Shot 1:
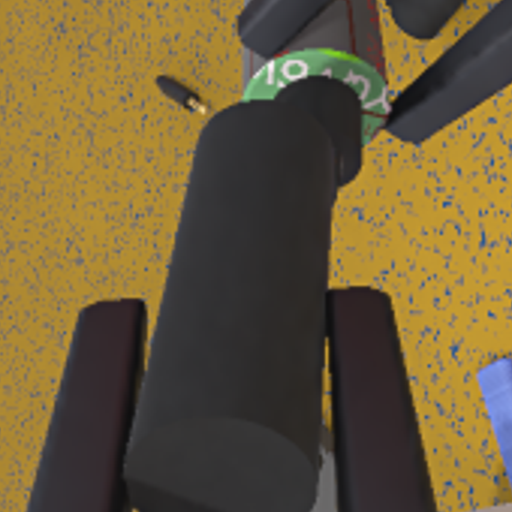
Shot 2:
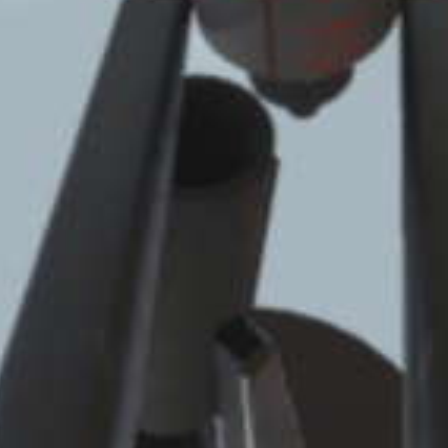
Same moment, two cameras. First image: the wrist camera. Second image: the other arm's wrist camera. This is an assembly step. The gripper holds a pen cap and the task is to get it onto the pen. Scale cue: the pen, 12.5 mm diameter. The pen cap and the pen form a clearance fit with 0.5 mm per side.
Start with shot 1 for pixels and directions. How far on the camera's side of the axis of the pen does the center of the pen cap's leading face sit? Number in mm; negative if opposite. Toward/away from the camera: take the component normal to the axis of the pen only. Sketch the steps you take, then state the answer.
Shot 1: leading end at (265, 156), pen at (321, 199)
Shot 2: leading end at (198, 133), pen at (303, 105)
Let g be the gap along the axis, d the offset away from shot 1's camera, and s the offset to the right in shot 1
s ≈ -6.7 mm
In shot 1 it looks -5.5 mm out along the axis: 0.72 g + 0.7 d + 0.02 s = -5.5
In shot 2 it looks 2.2 mm out along the axis: 0.59 g - 0.56 d + 0.58 s = 2.2
Solving: g = 1.5 mm, d = -9.2 mm
=> 9.2
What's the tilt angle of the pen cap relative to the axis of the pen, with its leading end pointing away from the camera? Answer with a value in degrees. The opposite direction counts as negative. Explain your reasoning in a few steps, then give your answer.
Leading end at (265, 156)
30 mm back along its center line: (240, 336)
If it were straight, that would be at (266, 364)
The difference has a component of 25.8 px towards the camera
At about 6.32 px/mm, that's 25.8 / 6.32 = 4.1 mm
Its rear end leans asin(4.1 / 30) = 8° that way, so its leading end points away from the camera
=> 8
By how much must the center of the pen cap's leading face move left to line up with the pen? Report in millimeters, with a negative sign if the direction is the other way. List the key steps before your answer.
Leading end at (265, 156), pen at (321, 199)
Gap along the axis ≈ 1.4 mm
Pushed straight on, it lands at (265, 148)
Its miss has a component of 54.5 px left
Scale that way ≈ 8.14 px/mm
Offset = 54.5 / 8.14 = 6.7 mm
=> -6.7
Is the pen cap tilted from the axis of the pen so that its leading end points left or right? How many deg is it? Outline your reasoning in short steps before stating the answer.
Leading end at (265, 156)
30 mm back along its center line: (240, 336)
If it were straight, that would be at (266, 364)
The difference has a component of 24.3 px left
At about 10.14 px/mm, that's 24.3 / 10.14 = 2.4 mm
Its rear end leans asin(2.4 / 30) = 5° that way, so its leading end points right
=> right, 5°
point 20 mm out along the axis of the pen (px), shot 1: (329, 327)
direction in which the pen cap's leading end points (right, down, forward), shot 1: [0.04, -0.52, 0.85]
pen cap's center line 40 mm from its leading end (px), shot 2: (174, 336)
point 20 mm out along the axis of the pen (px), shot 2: (308, 209)
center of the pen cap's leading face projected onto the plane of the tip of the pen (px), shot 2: (197, 125)
